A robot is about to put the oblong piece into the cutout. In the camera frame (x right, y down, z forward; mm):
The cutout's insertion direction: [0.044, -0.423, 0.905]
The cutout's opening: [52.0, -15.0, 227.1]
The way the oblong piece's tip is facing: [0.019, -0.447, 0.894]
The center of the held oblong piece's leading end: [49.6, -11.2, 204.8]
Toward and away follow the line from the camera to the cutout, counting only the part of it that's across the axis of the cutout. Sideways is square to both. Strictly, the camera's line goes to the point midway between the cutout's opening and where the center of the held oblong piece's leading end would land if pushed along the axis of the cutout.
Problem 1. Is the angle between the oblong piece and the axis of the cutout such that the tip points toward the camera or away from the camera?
toward

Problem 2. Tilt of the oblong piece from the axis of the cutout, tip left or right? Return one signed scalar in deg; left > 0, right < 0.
1

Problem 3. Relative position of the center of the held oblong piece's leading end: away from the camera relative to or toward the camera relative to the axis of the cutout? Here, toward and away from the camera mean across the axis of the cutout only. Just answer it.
toward
